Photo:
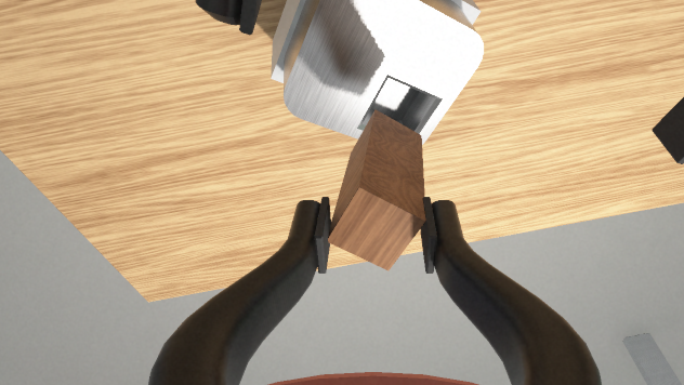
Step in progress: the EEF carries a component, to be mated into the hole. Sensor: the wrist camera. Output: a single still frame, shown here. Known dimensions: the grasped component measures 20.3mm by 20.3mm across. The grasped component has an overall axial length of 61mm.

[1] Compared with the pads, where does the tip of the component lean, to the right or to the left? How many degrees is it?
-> Right, 4 degrees
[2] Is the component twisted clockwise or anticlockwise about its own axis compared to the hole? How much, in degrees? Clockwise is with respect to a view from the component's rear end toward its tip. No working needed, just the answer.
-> Clockwise, 1 degree
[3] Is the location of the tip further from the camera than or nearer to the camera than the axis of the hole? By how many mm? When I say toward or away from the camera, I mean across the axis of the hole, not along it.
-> Nearer, 10.4 mm
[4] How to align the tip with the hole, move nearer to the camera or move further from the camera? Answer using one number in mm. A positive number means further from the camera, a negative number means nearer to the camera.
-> 10.4
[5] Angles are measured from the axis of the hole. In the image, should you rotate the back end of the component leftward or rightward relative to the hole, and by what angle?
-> Rightward, 8°
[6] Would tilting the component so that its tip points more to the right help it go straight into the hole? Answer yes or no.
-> no
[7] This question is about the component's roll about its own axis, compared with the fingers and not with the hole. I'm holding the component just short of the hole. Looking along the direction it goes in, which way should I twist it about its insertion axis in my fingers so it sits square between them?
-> Counterclockwise
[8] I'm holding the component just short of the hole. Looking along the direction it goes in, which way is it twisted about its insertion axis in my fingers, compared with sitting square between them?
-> Clockwise
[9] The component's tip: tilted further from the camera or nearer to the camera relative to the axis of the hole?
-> Further
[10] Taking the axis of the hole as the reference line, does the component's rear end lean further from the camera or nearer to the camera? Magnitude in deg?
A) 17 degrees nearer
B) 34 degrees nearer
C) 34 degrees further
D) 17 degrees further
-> A
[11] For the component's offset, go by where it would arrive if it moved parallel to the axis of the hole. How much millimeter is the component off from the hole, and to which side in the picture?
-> 9.0 mm to the left
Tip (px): [385, 144]
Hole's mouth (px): [399, 113]
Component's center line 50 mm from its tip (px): [377, 210]
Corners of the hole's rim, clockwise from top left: [389, 80], [436, 101], [408, 143], [362, 126]
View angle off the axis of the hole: 35 degrees
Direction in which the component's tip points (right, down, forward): [0.06, -0.55, 0.83]
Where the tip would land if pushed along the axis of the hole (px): [374, 100]
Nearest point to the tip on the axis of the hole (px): [413, 157]
